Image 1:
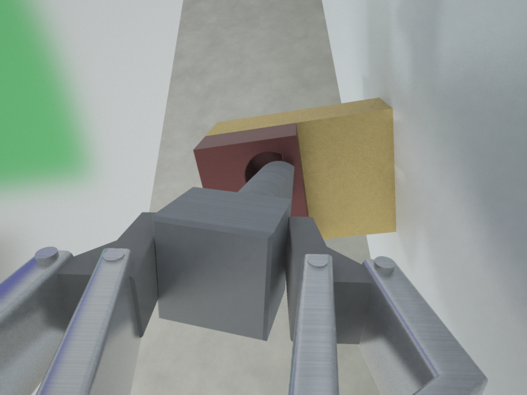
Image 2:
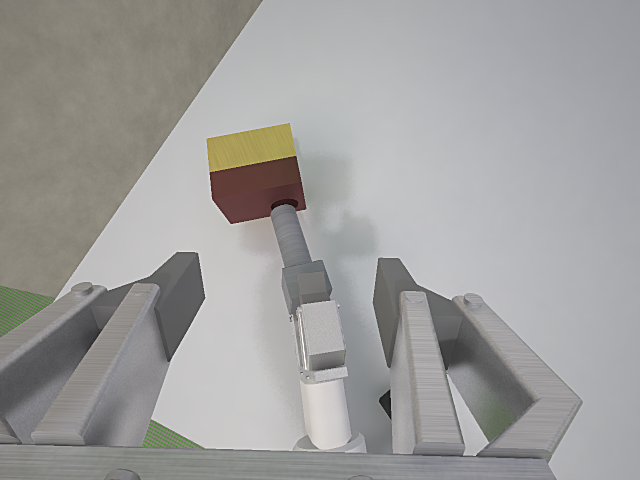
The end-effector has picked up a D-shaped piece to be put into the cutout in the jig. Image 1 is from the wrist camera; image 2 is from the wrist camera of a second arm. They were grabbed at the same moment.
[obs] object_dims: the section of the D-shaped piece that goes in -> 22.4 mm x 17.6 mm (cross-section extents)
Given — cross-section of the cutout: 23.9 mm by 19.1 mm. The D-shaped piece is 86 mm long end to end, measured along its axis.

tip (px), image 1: [279, 184]
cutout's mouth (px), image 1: [269, 176]
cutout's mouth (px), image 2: [284, 205]
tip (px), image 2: [282, 212]
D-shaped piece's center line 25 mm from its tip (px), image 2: [289, 236]
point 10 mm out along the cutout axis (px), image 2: [286, 216]
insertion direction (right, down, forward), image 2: [-0.19, -0.92, 0.35]
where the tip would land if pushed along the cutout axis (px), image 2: [282, 208]
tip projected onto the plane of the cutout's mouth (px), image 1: [279, 181]
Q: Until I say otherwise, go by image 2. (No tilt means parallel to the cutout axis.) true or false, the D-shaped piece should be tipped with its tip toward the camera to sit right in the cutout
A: true
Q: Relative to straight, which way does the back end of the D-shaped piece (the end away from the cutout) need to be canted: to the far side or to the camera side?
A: Far side
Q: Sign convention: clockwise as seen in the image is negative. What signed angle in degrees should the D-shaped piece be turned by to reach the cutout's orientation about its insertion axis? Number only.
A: 11
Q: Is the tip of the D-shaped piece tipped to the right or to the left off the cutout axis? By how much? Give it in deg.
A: left, 6 deg
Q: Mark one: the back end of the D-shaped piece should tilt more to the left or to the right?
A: left
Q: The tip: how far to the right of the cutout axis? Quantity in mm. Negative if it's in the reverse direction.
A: -2.8
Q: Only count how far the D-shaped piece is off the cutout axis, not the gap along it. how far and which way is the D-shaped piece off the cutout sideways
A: 2.8 mm left
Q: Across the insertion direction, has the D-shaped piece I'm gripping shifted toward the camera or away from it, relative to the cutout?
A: It has shifted away from the camera.
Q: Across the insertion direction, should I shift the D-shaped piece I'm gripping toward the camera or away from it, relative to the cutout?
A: I should shift it toward the camera.
